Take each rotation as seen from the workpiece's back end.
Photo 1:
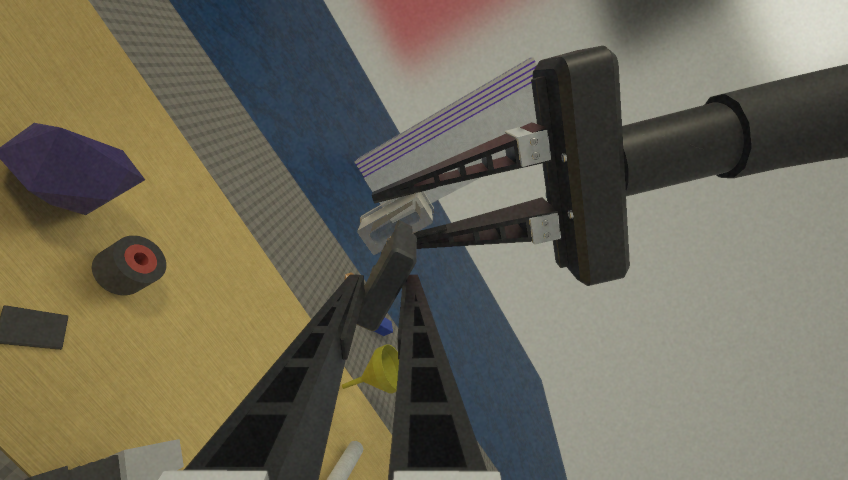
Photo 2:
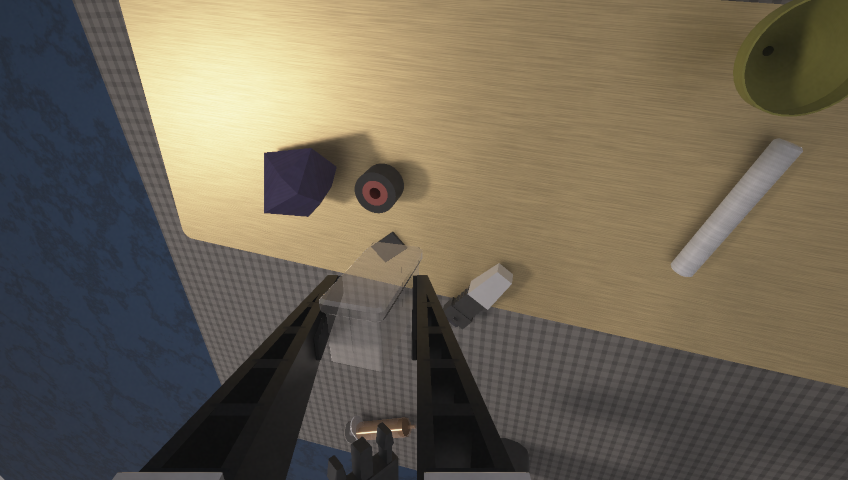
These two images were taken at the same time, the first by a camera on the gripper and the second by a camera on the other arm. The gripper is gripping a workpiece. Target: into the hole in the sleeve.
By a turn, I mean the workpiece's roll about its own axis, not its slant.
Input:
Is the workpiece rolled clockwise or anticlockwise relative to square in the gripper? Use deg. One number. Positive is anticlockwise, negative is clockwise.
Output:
-29
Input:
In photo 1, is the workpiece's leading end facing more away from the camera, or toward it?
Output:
away
